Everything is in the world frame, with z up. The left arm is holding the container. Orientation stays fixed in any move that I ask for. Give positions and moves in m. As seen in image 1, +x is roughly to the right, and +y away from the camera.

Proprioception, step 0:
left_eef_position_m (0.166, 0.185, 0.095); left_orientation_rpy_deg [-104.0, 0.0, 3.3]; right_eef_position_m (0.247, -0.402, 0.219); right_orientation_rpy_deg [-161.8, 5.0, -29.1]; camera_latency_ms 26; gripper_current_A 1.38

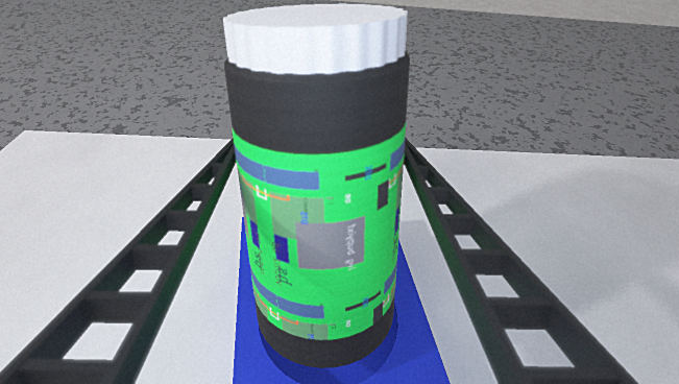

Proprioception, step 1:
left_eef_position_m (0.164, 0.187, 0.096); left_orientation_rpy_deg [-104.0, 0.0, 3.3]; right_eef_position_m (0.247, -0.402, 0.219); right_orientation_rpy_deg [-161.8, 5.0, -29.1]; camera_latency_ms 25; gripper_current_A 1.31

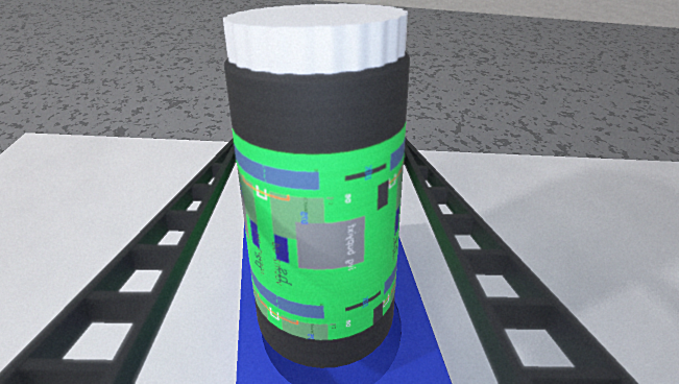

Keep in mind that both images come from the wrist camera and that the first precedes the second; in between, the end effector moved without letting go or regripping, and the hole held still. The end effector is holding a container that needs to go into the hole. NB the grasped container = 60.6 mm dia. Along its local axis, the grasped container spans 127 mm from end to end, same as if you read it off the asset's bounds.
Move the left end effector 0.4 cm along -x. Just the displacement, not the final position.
(-0.004, 0.000, 0.000)
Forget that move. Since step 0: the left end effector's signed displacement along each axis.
(-0.002, 0.002, 0.001)
